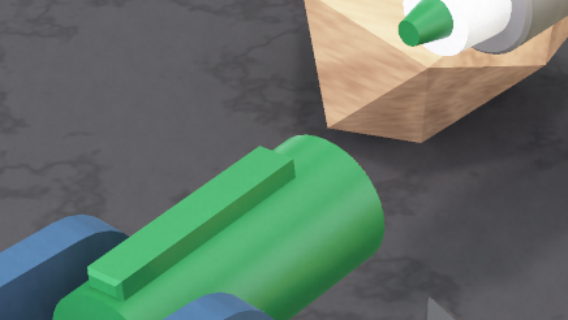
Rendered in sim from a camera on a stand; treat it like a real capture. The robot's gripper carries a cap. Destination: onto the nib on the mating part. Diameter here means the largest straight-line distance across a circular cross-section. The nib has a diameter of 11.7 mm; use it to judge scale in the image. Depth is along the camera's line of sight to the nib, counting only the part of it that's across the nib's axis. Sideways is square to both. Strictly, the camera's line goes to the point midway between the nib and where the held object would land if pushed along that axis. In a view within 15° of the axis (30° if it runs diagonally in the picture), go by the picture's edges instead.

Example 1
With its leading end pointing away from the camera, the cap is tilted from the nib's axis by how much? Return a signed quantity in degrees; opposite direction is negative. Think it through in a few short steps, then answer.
If it were straight, the cap would be seen about 53° from end-on
It's seen about 52° from end-on
Its back end leans 53 - 52 = 1° closer to the camera, so its leading end points farther from the camera
Answer: 1
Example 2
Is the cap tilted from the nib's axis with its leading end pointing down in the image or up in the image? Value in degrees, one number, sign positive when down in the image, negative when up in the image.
-3
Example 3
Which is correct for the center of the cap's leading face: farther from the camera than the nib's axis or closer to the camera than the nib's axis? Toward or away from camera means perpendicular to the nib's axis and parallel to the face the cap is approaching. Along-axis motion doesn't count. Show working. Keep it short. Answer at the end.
Leading end at (329, 197), nib at (408, 33)
Gap along the axis ≈ 25.5 mm
Pushed straight on, it lands at (469, 107)
Its miss has a component of 12.7 px closer to the camera
Scale that way ≈ 5.34 px/mm
Offset = 12.7 / 5.34 = 2.4 mm
Answer: closer
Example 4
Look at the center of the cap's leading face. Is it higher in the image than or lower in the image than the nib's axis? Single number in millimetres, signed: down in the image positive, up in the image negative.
11.7
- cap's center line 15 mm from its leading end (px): (244, 260)
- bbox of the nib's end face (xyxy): [397, 20, 419, 46]
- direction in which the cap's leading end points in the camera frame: [0.66, -0.46, 0.59]
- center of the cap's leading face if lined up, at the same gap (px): (266, 119)
